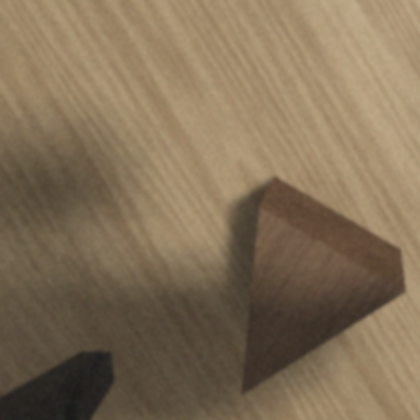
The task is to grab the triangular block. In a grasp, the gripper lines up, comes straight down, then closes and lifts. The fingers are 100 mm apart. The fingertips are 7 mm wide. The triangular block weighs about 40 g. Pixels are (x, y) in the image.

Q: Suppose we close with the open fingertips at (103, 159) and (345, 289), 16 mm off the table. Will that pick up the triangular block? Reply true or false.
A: false
